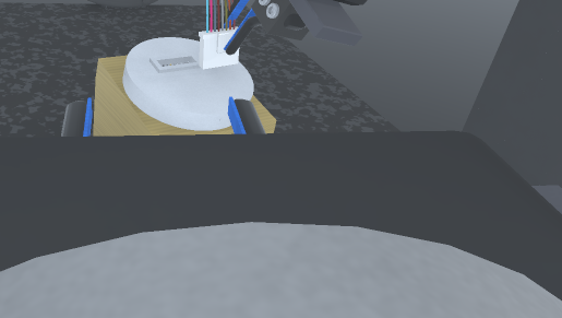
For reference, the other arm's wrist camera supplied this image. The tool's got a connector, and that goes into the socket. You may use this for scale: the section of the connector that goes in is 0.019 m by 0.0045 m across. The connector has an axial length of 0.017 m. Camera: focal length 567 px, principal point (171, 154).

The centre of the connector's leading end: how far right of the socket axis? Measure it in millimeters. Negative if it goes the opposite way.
20.0

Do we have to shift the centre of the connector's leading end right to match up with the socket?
no

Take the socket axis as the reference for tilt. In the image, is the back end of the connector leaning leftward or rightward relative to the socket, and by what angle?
Leftward, 13°

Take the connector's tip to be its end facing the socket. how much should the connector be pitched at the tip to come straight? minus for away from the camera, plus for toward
-8°

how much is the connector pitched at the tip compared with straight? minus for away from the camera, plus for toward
+8°

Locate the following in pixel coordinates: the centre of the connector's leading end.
(218, 65)

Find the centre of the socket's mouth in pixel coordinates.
(176, 61)

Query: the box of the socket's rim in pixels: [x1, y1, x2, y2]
[156, 56, 196, 66]

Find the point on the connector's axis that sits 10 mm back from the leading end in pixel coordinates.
(219, 45)

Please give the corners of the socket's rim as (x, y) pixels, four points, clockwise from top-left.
(156, 60), (191, 56), (196, 62), (161, 66)

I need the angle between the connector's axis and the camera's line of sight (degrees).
67

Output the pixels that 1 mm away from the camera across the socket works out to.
1.1

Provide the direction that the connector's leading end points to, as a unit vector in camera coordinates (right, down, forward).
[-0.01, 0.85, 0.53]

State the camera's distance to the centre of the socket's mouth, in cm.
27.9 cm

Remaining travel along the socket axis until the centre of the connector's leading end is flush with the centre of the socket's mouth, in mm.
2.2 mm

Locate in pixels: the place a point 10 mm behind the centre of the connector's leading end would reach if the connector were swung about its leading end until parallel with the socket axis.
(224, 47)

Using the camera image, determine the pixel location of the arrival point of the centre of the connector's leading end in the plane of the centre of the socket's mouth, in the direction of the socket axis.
(217, 69)
